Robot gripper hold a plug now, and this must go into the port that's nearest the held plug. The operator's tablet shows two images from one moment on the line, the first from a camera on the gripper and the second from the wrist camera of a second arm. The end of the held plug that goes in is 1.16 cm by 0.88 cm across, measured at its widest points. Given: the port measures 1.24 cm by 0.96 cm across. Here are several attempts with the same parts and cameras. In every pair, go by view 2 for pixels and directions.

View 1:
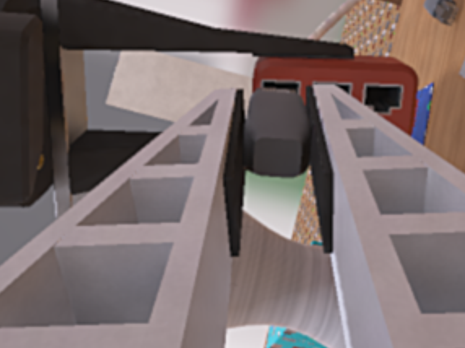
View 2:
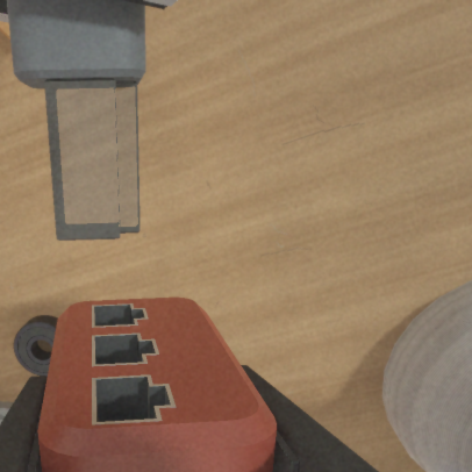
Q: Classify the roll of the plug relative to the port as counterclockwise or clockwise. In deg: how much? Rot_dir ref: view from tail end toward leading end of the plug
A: Clockwise, 2.0 degrees
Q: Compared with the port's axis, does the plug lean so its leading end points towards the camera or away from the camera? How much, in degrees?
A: 0.0 degrees
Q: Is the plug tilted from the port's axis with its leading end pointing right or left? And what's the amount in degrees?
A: 0.0 degrees

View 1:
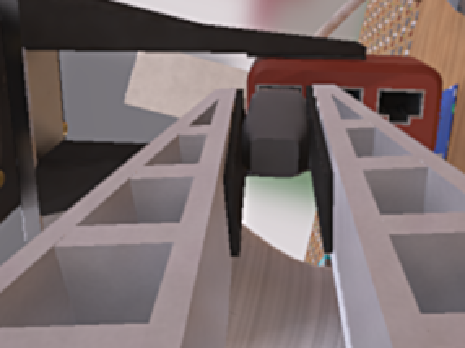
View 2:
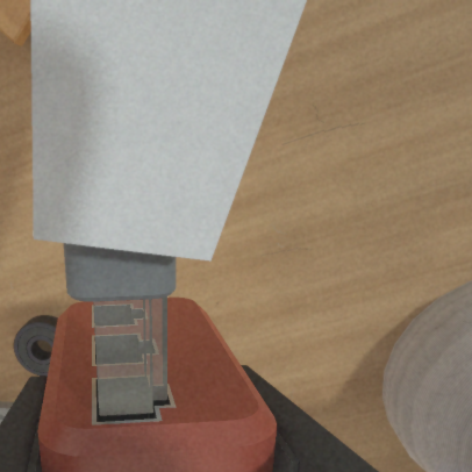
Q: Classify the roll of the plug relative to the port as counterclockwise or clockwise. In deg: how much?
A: 0.0 degrees
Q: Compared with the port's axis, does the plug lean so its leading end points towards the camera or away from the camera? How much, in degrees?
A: 0.0 degrees
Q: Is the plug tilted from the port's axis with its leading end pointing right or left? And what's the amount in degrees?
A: 0.0 degrees
